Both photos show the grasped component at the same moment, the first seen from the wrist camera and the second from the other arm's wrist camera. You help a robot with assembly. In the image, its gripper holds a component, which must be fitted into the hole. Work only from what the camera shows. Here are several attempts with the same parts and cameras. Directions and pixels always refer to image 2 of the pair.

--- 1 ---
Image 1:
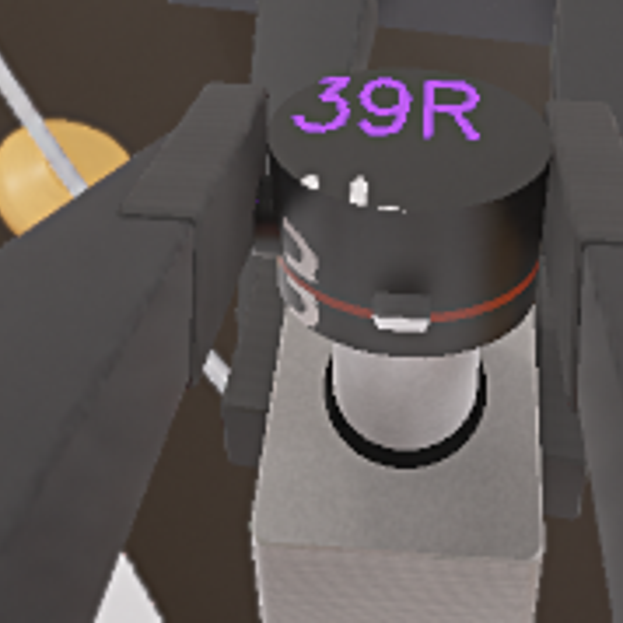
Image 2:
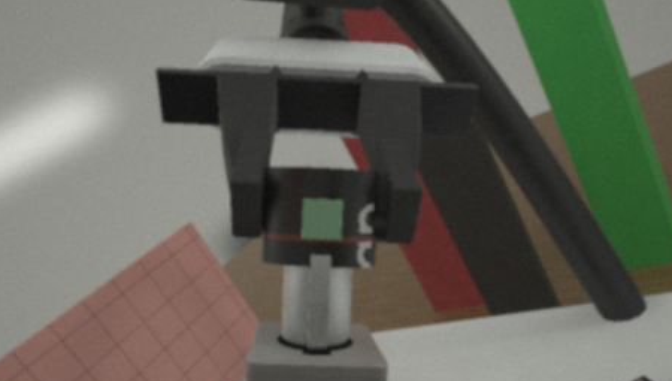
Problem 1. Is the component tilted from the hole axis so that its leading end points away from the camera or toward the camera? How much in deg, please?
0°
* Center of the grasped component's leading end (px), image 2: (315, 337)
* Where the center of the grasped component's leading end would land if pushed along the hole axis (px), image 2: (315, 340)

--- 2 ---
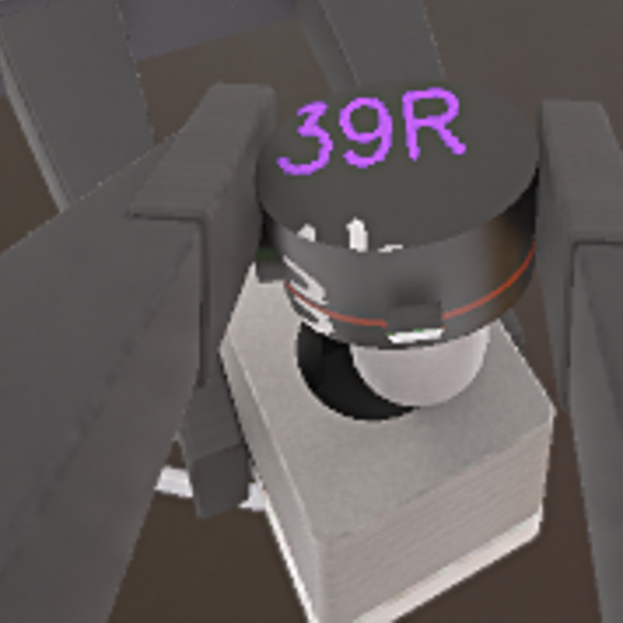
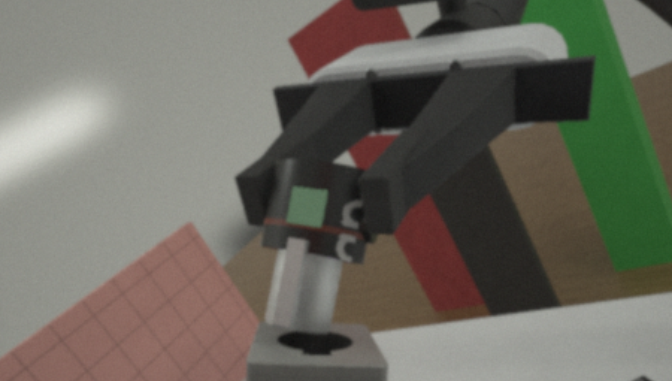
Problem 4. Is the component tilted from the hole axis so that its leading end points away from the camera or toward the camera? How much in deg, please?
8° toward
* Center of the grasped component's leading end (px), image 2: (296, 327)
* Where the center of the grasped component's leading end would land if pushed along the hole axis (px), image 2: (296, 336)
